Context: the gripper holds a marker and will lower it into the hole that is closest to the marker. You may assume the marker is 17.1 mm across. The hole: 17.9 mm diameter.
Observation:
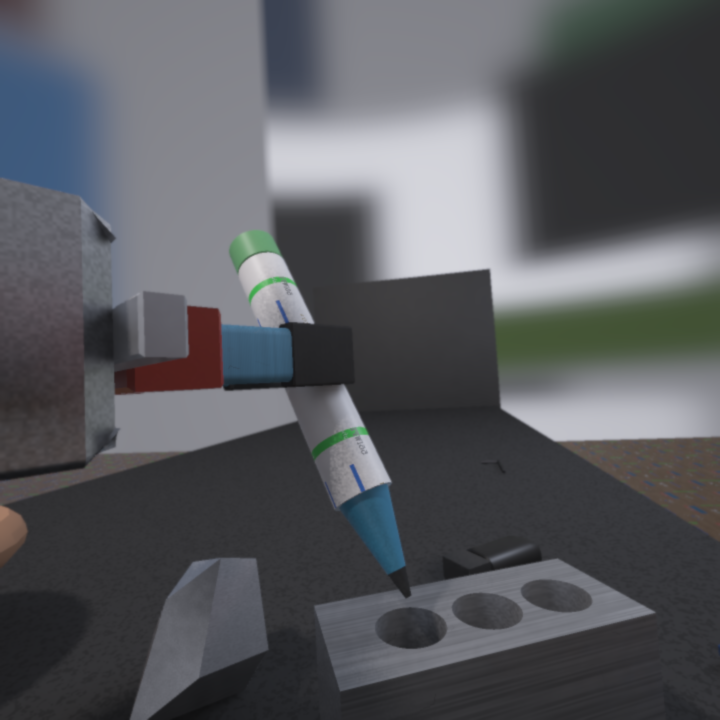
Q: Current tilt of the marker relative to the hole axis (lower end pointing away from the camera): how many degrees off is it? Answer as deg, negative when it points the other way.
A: -22
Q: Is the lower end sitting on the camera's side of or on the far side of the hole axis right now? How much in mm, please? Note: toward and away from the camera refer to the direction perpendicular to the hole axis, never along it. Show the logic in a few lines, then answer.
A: Lower end at [408, 597], hole at [410, 626]
Gap along the axis ≈ 7.1 mm
Pushed straight in, it lands at [410, 626]
Its miss has a component of 0.2 px towards the camera
Scale that way ≈ 2.33 px/mm
Offset = 0.2 / 2.33 = 0.1 mm
Final answer: 0.1 mm to the camera's side
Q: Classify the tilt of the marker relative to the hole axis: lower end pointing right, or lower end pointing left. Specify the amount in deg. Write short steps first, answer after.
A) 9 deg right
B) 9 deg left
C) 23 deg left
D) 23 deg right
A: Lower end at [408, 597]
50 mm back along its center line: [330, 422]
If it were straight, that would be at [395, 395]
The difference has a component of 71.9 px left
At about 3.61 px/mm, that's 71.9 / 3.61 = 19.9 mm
Its top leans asin(19.9 / 50) = 23° that way, so its lower end points right
Final answer: D
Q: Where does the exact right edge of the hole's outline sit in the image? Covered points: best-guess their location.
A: [447, 625]
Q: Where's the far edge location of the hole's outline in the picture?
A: [409, 607]
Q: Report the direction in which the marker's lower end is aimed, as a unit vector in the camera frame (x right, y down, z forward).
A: [0.42, 0.81, -0.42]
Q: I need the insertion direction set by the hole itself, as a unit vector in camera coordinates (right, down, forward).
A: [0.06, 1.00, -0.05]
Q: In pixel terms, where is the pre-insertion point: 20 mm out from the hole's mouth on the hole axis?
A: [405, 544]
